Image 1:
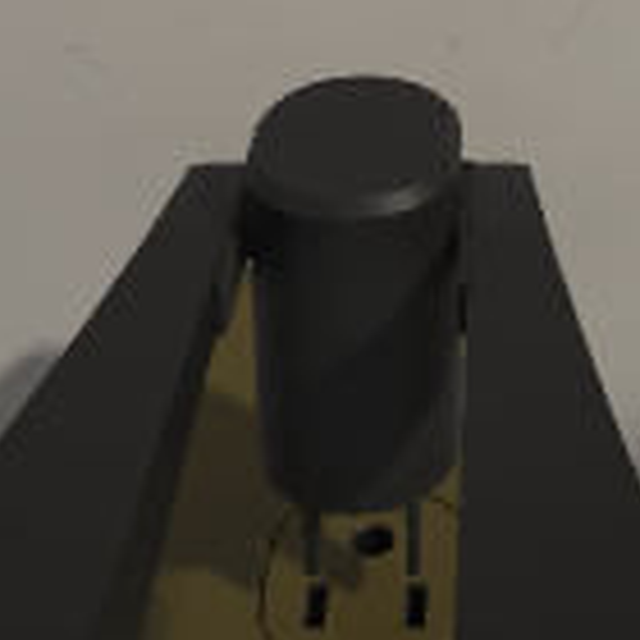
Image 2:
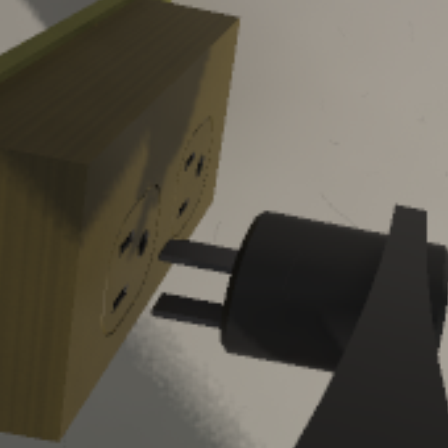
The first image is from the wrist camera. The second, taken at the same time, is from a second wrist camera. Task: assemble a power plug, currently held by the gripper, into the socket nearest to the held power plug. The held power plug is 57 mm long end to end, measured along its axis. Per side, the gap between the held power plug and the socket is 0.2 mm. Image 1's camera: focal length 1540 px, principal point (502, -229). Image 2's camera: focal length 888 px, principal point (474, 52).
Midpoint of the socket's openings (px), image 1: (369, 573)
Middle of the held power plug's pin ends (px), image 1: (367, 528)
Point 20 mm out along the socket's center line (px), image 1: (365, 446)
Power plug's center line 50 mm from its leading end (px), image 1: (356, 187)
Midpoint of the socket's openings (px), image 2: (133, 257)
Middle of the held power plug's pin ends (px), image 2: (167, 263)
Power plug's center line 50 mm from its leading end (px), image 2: (405, 308)
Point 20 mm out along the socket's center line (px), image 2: (229, 275)
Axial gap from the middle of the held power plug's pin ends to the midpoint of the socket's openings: 7.2 mm
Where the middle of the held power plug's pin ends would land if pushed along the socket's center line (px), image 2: (133, 257)
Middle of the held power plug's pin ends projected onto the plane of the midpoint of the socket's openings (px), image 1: (368, 573)
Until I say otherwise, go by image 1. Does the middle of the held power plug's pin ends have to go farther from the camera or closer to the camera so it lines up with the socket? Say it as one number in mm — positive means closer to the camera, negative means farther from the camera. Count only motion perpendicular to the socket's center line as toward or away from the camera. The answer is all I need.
+0.1
